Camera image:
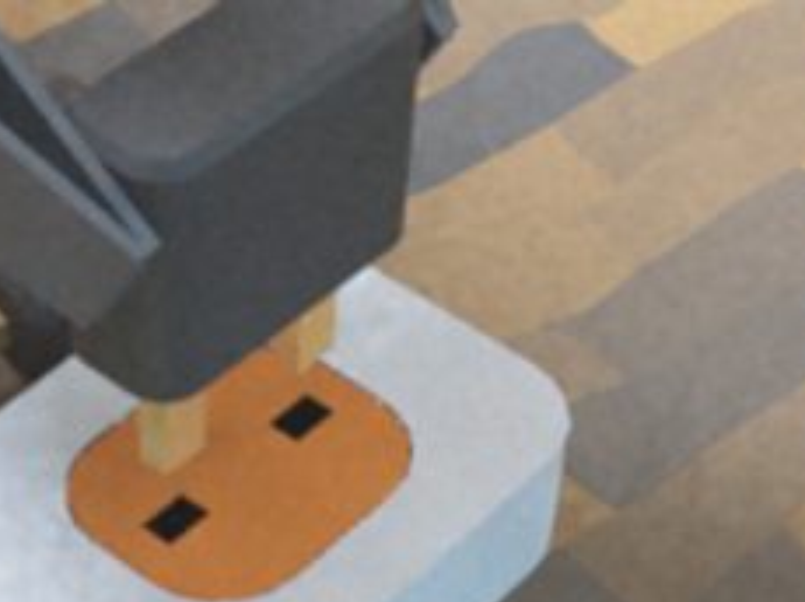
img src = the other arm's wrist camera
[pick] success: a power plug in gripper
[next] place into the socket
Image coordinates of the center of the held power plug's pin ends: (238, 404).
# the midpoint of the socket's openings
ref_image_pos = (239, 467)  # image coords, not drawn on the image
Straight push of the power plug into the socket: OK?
Yes. It's lined up and straight, so guide it straight in.
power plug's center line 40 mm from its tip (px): (245, 106)
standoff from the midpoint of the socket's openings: 10.2 mm
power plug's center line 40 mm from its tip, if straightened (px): (237, 110)
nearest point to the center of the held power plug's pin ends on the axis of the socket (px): (239, 404)
